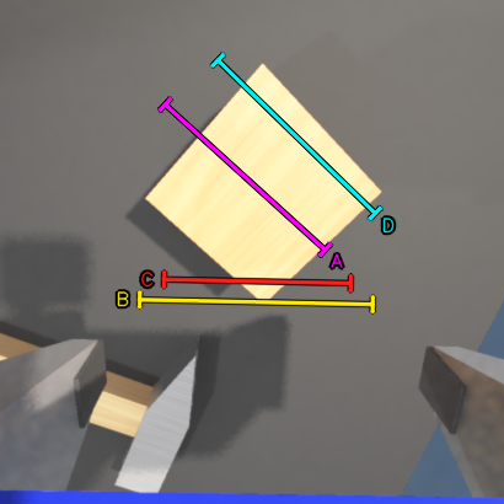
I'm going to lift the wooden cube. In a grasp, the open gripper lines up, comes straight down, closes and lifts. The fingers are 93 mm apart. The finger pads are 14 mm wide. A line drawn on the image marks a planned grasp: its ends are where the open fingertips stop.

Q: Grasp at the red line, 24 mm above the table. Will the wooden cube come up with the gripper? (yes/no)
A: no
